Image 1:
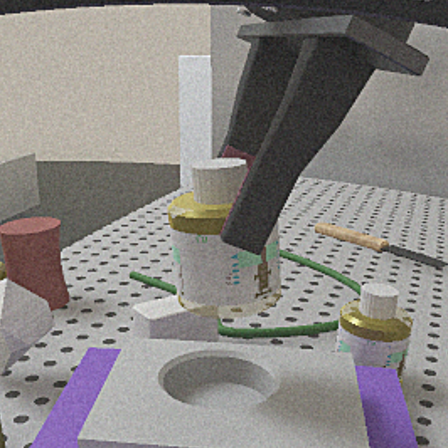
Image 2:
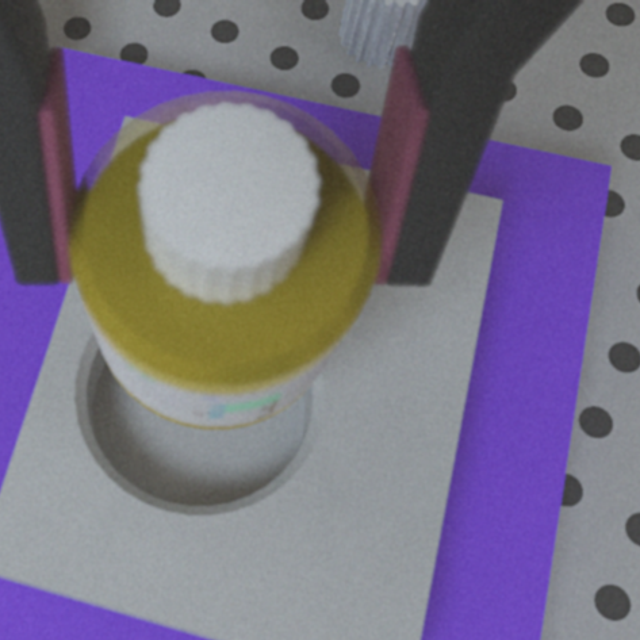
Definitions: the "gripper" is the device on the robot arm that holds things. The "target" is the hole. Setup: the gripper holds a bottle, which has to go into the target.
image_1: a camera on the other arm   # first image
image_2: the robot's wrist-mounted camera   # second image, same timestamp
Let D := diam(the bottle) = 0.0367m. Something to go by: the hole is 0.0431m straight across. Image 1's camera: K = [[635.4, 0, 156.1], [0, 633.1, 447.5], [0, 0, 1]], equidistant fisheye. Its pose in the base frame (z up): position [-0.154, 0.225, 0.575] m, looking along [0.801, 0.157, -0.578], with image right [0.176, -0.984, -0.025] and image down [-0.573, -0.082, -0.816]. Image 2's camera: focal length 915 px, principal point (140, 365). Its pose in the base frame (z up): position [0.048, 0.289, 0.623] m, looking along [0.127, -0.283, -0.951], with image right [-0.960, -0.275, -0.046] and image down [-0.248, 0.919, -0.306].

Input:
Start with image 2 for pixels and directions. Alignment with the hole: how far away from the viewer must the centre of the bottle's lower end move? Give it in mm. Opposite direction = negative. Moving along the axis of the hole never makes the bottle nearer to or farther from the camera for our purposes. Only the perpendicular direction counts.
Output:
-3

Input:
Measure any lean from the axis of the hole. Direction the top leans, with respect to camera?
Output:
Toward the camera.

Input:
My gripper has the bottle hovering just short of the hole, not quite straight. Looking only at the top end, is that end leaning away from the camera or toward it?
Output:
Toward the camera.
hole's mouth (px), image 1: (219, 377)
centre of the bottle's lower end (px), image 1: (229, 299)
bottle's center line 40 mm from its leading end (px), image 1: (221, 191)
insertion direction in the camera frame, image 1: [0.02, 0.82, 0.58]
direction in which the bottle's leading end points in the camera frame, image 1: [0.12, 0.81, 0.58]
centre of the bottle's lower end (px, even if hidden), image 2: (214, 315)
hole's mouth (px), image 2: (198, 390)
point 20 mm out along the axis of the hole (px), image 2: (200, 357)
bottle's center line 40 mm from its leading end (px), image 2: (225, 219)
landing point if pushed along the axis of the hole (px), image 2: (209, 376)
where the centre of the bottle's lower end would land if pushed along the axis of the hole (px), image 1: (227, 379)
